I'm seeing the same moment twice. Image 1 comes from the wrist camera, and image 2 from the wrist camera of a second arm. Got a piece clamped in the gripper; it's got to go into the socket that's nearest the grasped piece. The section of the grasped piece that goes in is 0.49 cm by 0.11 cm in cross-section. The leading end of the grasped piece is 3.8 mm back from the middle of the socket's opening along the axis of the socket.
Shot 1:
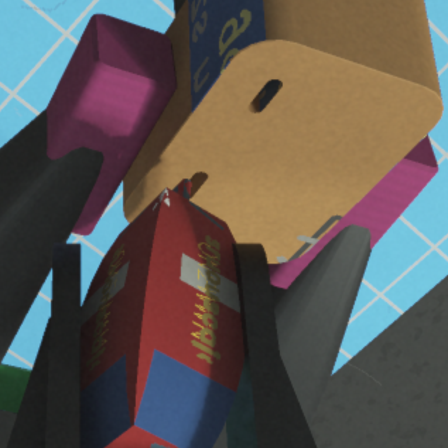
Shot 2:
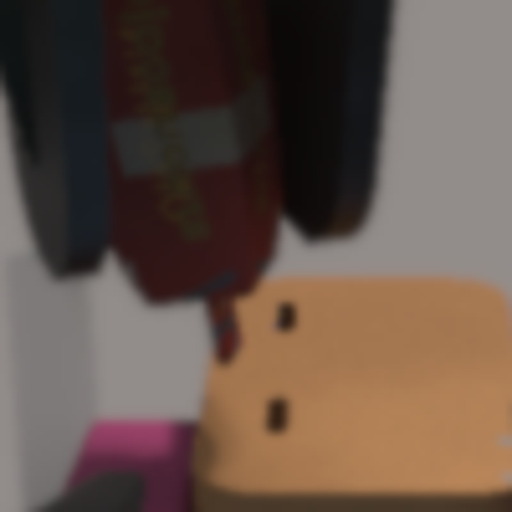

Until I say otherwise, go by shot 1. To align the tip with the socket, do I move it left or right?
right
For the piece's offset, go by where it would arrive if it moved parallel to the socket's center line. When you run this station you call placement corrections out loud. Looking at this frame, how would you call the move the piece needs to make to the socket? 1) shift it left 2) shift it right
2
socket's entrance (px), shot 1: (193,185)
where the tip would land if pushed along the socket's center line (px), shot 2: (233,398)
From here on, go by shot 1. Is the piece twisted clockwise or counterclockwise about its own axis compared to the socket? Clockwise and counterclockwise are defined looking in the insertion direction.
clockwise
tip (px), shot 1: (176,191)
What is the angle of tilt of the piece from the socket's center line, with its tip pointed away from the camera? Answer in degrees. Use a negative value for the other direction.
+9.9
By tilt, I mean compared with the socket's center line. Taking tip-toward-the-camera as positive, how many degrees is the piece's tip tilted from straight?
-9.9 degrees
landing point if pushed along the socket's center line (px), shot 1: (176,164)
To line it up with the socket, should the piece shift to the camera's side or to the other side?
the other side
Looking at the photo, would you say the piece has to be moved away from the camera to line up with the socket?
Yes
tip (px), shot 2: (230,354)
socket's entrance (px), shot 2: (277,415)
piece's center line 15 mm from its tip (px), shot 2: (188,165)
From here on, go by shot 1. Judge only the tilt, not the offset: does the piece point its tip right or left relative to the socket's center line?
right
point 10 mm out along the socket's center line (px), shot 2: (273,297)
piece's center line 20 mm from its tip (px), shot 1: (159,322)
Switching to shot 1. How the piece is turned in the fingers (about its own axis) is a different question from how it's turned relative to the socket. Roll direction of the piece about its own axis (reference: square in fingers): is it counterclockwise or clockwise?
clockwise
